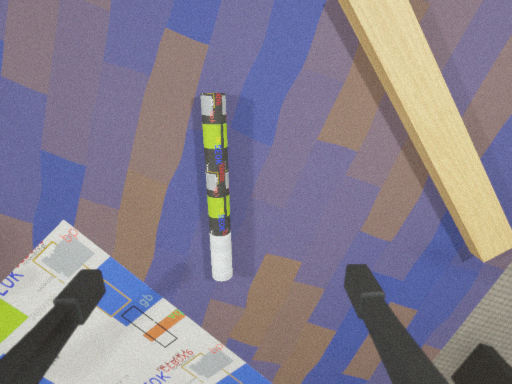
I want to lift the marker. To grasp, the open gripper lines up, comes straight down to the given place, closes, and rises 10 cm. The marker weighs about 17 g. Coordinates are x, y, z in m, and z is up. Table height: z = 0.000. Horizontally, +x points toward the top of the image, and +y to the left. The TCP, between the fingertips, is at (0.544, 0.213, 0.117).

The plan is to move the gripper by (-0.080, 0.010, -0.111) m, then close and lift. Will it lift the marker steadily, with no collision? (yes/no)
yes

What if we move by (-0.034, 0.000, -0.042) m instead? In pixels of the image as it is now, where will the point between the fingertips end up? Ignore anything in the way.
(233, 280)

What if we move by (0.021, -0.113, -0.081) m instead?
(421, 162)

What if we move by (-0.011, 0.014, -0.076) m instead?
(213, 215)

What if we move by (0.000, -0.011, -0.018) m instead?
(255, 250)

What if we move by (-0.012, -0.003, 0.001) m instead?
(235, 306)

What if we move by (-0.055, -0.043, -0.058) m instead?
(304, 291)

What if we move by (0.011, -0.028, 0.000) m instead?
(302, 252)

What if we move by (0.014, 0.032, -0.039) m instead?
(162, 201)
